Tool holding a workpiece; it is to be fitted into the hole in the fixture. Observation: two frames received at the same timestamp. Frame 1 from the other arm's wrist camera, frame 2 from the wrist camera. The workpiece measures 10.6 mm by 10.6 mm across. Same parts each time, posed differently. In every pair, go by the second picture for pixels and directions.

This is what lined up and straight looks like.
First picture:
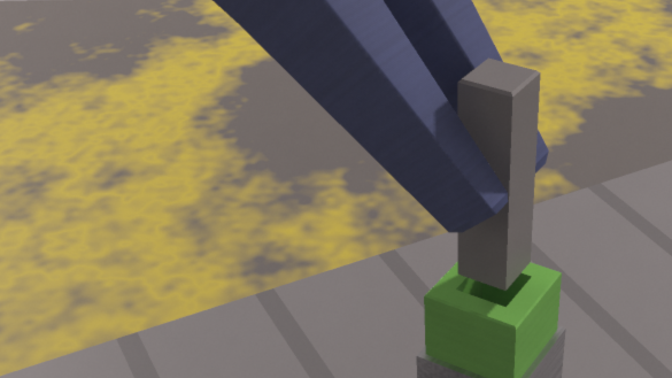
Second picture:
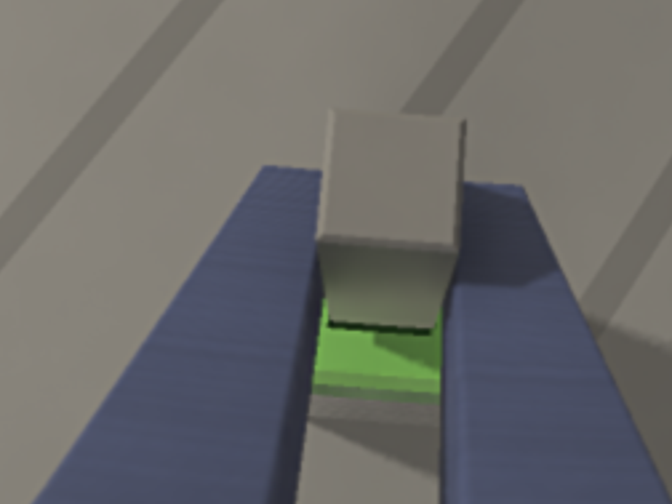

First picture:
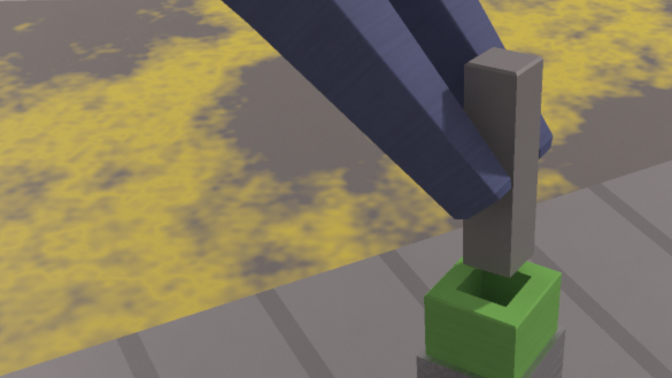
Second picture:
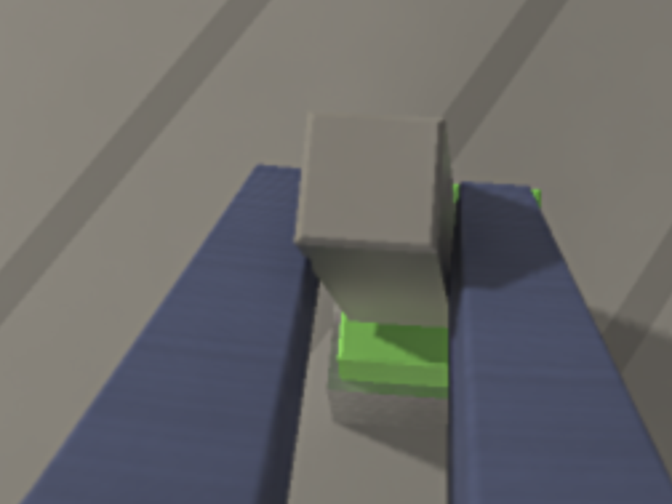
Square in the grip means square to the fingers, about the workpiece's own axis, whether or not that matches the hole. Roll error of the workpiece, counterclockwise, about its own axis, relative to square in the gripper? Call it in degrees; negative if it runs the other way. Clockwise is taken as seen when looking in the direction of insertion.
0.1

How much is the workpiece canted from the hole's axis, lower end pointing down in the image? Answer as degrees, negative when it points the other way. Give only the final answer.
-2.3

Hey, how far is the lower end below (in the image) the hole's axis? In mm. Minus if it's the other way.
1

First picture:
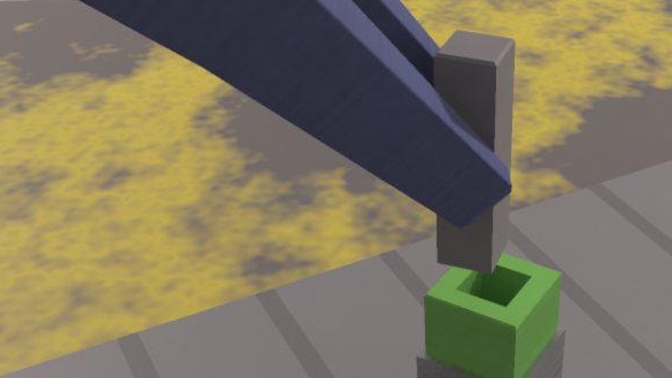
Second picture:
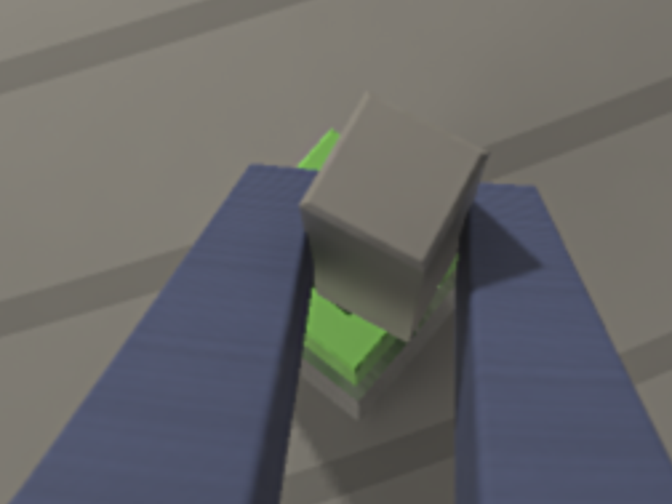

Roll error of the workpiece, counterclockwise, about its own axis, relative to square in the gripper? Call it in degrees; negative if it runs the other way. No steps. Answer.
-24.0

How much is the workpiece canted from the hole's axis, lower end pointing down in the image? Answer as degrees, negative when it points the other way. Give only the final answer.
0.0

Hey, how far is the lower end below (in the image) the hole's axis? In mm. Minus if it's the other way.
5

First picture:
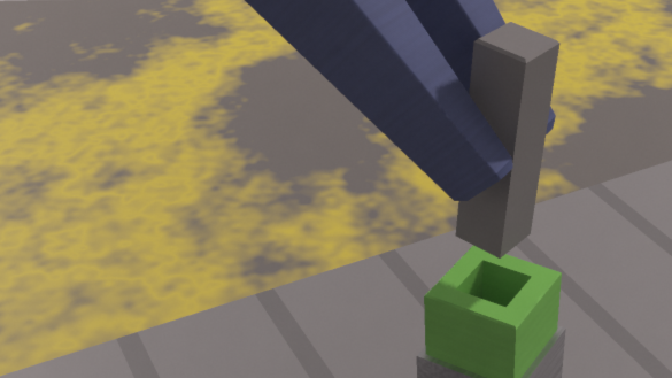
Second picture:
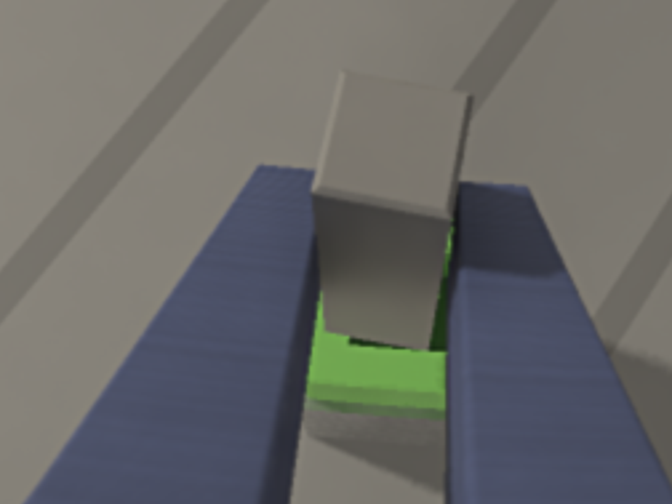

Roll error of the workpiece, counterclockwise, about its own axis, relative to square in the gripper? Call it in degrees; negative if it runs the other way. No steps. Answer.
-6.8

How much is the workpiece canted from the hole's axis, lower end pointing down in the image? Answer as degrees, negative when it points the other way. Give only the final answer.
5.0

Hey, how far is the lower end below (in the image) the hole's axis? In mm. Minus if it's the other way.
1
